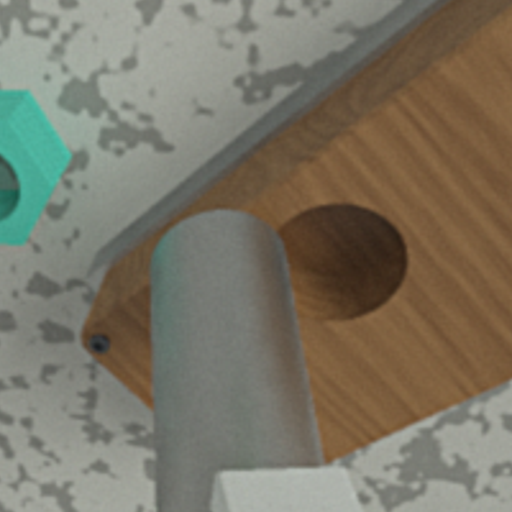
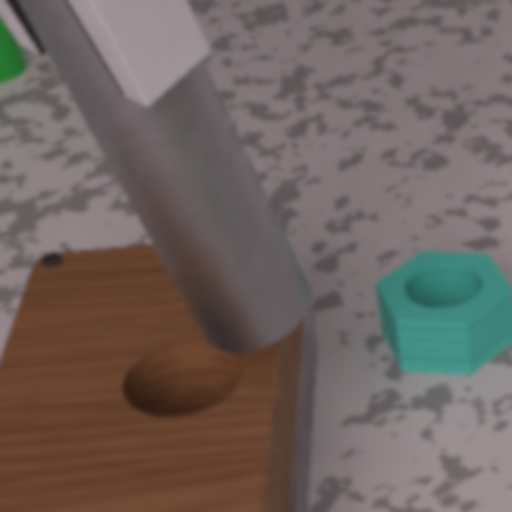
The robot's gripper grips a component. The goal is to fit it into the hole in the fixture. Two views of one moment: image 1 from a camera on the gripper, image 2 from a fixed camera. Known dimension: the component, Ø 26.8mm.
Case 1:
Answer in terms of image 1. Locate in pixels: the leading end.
(216, 267)
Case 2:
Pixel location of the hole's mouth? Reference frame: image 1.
(334, 265)
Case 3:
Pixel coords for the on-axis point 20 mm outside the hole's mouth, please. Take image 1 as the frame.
(327, 324)
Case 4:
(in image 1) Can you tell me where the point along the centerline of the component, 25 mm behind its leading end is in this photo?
(225, 351)
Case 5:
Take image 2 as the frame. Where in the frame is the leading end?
(256, 311)
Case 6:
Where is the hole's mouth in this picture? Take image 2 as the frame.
(183, 377)
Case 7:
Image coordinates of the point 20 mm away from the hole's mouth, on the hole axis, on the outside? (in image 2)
(165, 304)
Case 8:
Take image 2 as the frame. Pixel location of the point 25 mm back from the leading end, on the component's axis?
(214, 228)
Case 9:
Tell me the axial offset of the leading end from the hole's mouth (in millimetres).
5.8
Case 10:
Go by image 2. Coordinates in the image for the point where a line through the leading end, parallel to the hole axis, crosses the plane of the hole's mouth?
(260, 331)
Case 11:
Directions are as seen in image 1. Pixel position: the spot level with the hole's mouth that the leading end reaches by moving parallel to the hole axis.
(221, 252)
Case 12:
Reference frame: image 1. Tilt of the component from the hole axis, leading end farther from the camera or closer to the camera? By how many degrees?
4° closer
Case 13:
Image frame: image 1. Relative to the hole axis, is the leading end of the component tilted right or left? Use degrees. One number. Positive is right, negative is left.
-13
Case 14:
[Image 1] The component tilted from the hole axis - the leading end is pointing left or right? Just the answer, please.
Left
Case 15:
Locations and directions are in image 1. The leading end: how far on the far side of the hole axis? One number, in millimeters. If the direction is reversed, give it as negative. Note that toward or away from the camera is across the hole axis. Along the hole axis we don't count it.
+0.4
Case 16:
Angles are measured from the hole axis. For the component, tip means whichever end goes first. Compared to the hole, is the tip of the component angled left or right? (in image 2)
Right.
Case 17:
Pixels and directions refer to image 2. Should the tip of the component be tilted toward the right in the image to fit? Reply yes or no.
no
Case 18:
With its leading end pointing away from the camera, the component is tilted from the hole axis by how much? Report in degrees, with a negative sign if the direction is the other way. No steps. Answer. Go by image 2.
+3
